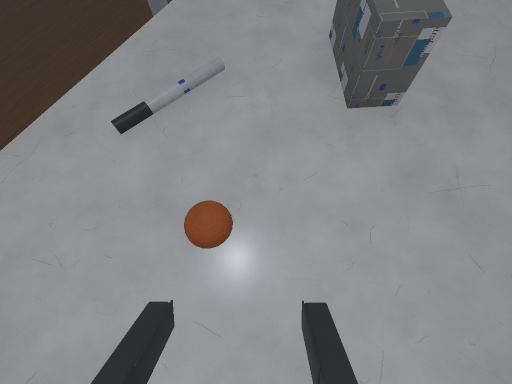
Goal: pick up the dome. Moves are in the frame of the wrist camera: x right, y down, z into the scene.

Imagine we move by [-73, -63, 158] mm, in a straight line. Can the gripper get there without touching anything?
Yes.

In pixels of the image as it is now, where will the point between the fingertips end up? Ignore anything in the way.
[170, 172]

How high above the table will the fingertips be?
12 mm

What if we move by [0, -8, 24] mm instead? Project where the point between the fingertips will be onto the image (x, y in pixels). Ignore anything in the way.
[241, 274]

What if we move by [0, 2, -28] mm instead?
[230, 364]

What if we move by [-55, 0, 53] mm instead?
[146, 272]

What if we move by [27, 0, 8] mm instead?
[305, 305]
